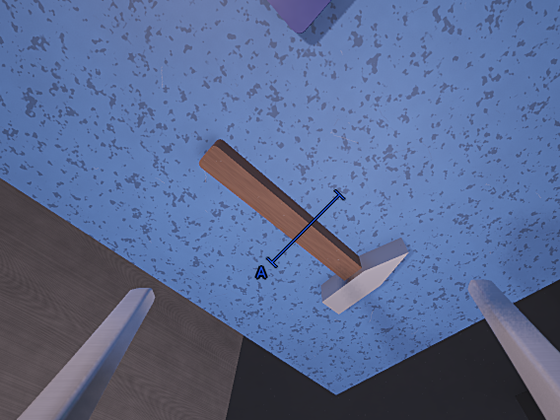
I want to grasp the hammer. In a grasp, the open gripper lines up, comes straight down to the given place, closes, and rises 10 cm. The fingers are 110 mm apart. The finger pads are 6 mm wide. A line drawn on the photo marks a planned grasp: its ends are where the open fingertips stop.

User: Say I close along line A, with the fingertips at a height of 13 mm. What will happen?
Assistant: It swings in the fingers, since they grip too far from its center of mass.
